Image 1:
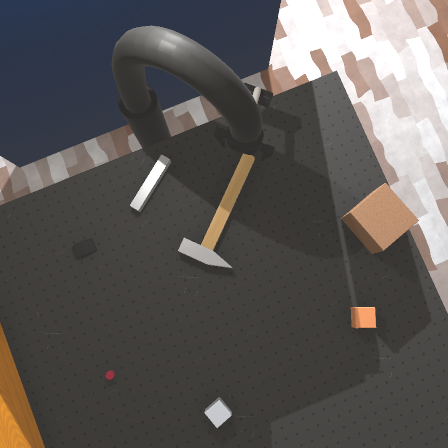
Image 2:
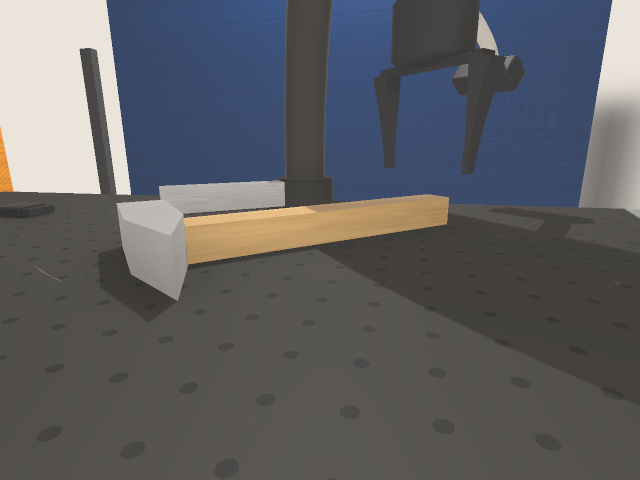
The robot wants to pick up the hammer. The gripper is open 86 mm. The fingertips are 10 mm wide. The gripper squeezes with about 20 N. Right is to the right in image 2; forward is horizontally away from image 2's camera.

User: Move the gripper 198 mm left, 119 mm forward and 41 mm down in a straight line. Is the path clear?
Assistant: No.
